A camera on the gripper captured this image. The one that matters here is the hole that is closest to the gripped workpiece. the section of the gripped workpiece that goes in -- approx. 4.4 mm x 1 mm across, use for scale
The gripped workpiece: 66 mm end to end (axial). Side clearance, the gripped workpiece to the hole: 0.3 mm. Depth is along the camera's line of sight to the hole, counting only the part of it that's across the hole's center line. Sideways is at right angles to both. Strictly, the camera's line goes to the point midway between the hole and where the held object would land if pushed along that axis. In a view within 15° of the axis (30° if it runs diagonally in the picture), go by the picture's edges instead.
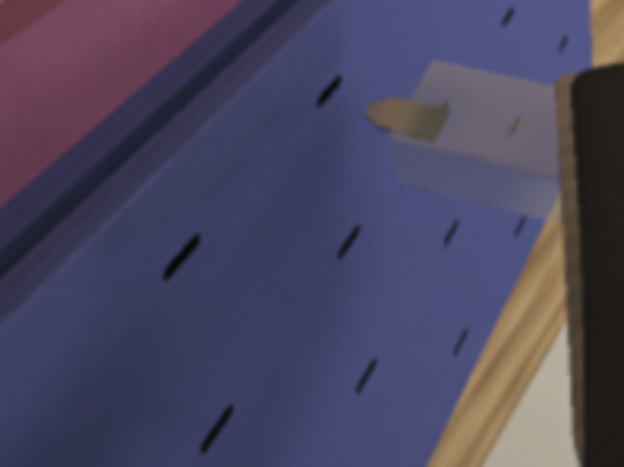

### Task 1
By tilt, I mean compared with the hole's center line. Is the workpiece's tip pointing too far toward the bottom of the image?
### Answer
No

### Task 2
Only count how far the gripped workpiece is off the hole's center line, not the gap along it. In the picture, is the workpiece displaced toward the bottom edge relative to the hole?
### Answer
Yes
